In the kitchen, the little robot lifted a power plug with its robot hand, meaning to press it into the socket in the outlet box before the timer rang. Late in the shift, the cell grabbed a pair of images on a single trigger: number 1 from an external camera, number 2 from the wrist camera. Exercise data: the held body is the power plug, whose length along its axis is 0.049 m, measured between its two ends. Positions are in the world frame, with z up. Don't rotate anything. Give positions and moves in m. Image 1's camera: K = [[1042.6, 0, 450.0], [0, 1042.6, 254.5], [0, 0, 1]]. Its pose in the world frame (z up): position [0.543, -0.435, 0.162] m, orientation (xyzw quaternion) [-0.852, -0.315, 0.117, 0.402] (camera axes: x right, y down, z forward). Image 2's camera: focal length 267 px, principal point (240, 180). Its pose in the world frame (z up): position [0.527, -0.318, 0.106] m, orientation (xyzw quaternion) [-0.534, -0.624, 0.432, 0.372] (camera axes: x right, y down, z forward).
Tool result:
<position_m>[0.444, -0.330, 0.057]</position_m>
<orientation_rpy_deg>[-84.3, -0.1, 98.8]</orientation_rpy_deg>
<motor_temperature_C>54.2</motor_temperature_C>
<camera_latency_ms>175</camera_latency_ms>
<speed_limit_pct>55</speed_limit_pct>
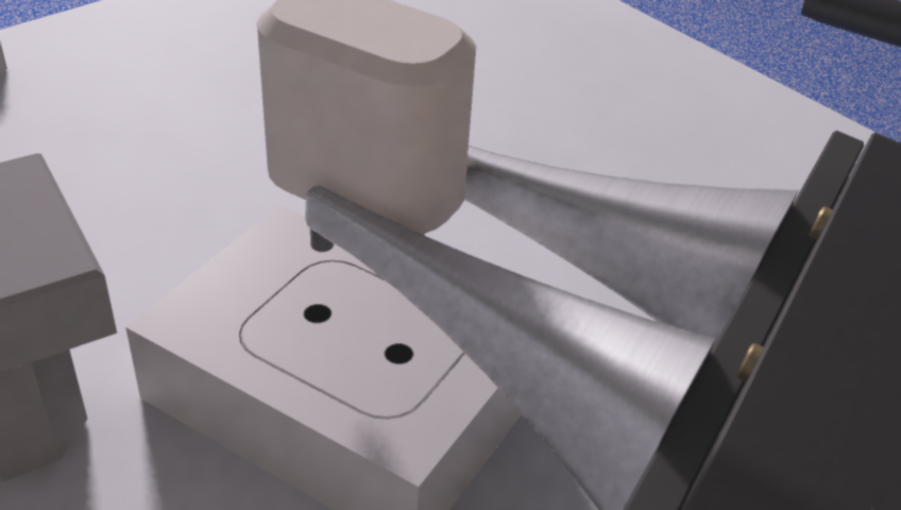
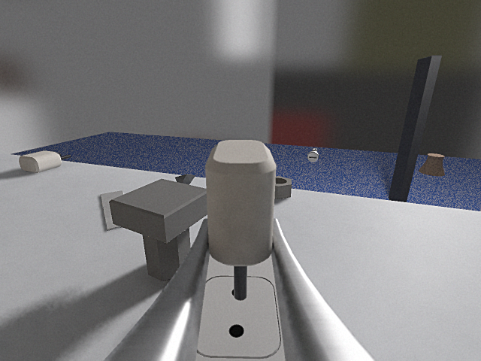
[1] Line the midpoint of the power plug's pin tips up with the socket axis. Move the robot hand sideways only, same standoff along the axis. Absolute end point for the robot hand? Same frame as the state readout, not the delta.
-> [0.443, -0.331, 0.057]

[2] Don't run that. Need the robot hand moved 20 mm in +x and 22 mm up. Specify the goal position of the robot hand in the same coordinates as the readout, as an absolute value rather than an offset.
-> [0.464, -0.330, 0.079]

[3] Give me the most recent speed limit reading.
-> 55%
